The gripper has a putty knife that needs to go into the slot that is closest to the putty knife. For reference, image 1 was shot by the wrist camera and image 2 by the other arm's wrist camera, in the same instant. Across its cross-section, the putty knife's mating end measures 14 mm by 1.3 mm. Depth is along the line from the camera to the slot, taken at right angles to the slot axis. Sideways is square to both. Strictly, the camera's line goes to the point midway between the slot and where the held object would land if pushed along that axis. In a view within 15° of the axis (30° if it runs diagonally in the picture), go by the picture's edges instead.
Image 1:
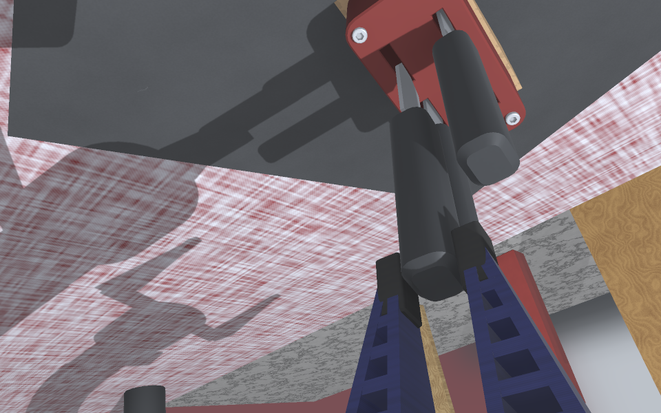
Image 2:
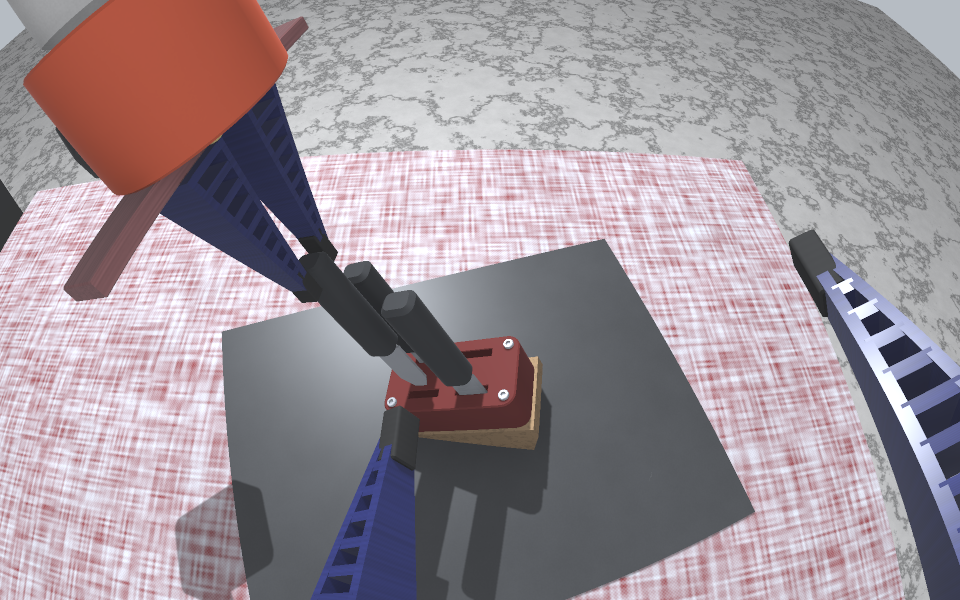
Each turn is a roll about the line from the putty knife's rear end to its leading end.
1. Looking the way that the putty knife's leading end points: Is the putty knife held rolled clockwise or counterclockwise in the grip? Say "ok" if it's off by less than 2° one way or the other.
ok
